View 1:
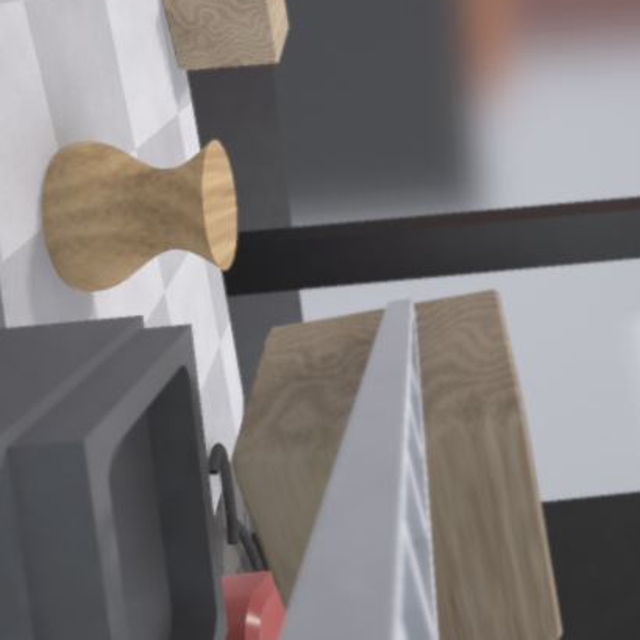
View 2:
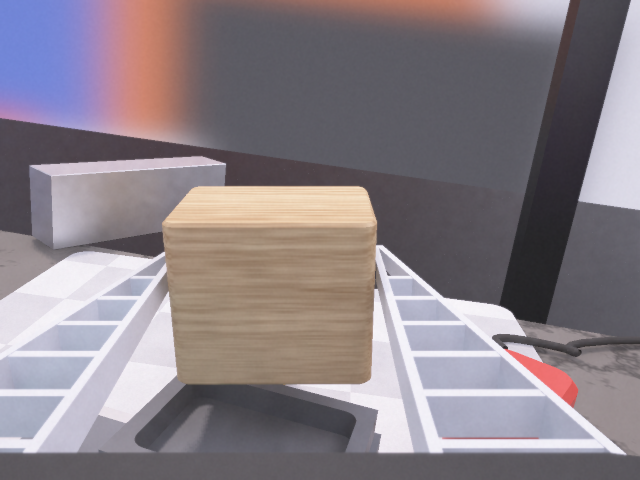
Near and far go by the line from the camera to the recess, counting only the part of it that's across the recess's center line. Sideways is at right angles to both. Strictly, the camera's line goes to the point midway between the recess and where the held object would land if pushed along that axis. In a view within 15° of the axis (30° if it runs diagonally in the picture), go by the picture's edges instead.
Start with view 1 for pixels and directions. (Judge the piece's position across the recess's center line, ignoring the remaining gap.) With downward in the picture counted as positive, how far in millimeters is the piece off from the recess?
-8 mm
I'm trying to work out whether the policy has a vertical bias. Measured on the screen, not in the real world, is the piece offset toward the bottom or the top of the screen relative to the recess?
Top
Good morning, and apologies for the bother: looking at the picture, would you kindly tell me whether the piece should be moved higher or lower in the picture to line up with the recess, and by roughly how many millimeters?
Lower, by 8 mm
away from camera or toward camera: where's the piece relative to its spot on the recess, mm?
away from camera, 14 mm
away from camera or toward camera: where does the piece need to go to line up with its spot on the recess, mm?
toward camera, 14 mm
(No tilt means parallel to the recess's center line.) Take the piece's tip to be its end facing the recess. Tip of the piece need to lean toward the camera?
Yes
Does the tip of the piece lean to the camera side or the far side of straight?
It leans to the far side, by 6°.
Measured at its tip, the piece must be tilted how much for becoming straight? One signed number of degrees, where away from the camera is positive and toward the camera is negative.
-6°
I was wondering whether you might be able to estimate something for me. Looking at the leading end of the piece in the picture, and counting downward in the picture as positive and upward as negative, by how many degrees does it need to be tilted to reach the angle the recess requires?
-3°
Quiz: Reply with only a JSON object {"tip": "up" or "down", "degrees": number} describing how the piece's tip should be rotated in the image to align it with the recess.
{"tip": "up", "degrees": 3}
